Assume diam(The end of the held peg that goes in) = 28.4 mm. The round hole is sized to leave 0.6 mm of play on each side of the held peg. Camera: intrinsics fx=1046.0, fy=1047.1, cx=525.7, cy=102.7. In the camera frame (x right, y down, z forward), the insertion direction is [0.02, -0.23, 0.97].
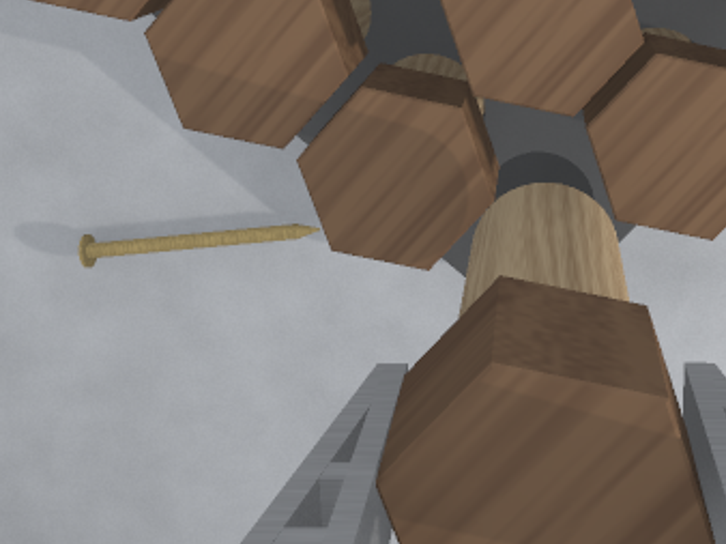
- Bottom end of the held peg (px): x=545, y=252
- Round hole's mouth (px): x=538, y=206
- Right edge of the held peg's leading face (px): x=618, y=253
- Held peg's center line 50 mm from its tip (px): x=545, y=378
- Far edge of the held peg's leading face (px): x=544, y=320
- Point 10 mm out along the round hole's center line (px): x=538, y=218
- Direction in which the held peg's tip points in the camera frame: [0.02, -0.23, 0.97]
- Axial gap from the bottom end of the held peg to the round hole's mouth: 72 mm
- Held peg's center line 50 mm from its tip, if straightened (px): x=545, y=378
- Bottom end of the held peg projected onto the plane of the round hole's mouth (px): x=544, y=151
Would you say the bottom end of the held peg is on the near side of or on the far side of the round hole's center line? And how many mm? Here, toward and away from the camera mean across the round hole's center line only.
Near side, 15 mm
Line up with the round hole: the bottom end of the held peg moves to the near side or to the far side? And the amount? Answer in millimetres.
Far side, 15 mm
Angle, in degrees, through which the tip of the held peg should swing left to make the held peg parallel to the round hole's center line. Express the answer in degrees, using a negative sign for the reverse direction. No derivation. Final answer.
0.0
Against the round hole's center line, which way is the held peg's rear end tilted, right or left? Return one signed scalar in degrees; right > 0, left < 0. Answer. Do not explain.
0.0
